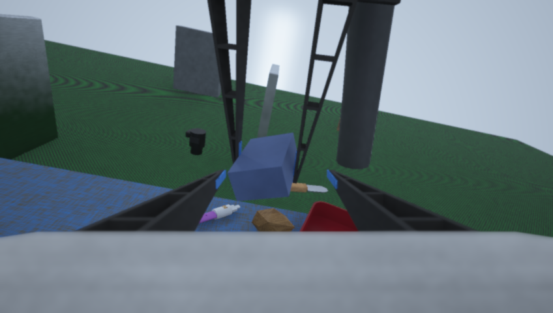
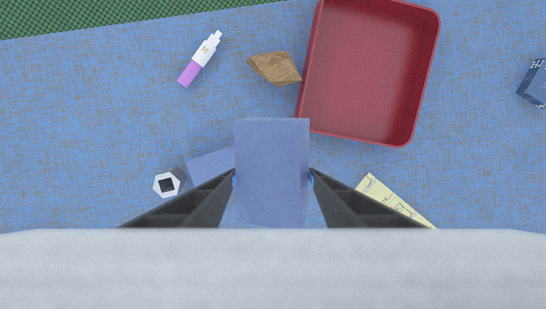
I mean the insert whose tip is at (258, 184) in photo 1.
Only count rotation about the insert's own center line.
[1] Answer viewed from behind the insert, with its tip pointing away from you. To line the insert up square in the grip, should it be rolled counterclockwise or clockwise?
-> Counterclockwise

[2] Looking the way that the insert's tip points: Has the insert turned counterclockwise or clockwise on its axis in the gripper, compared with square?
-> Clockwise
